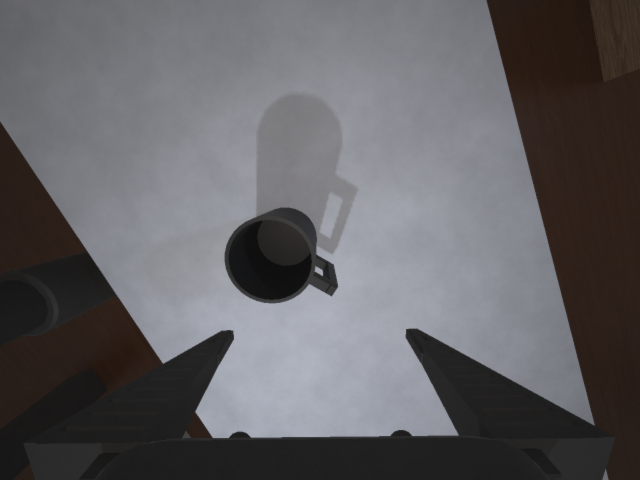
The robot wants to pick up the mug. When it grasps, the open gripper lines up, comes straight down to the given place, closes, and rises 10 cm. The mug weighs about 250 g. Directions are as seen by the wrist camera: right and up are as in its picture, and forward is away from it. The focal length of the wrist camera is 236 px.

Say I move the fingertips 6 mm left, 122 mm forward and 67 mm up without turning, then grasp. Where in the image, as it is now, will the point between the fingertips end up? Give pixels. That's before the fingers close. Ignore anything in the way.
(313, 216)

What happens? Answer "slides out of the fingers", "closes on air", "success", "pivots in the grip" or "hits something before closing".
hits something before closing
